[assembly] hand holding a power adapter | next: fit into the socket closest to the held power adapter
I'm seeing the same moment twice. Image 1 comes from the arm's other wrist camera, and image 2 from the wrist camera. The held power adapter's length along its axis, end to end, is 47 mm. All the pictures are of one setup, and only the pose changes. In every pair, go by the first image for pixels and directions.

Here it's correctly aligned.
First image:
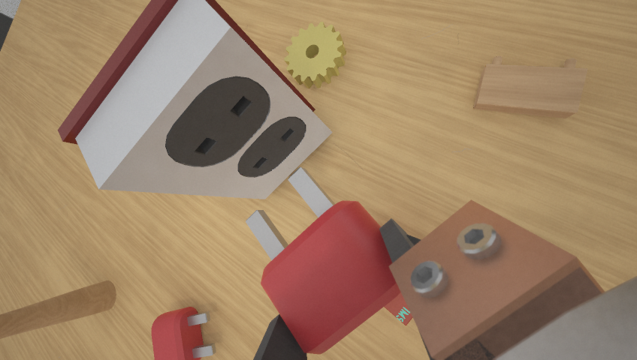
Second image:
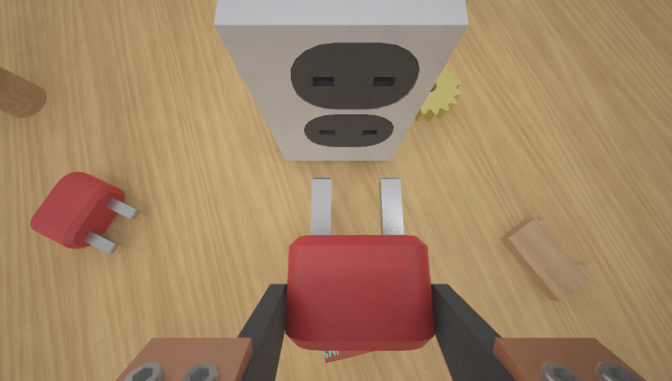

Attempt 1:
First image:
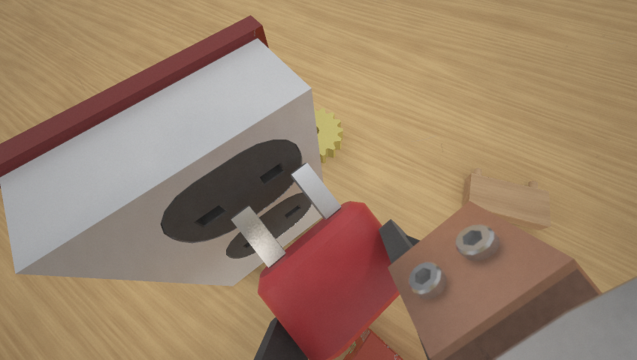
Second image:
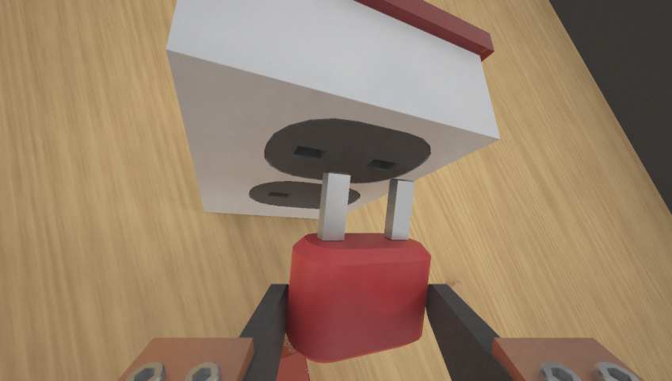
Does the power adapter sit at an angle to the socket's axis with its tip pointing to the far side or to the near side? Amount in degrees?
Near side, 22°
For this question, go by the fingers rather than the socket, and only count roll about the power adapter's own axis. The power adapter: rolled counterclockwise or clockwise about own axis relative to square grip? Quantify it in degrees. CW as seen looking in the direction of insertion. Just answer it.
Clockwise, 24°
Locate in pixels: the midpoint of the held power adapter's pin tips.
(270, 189)
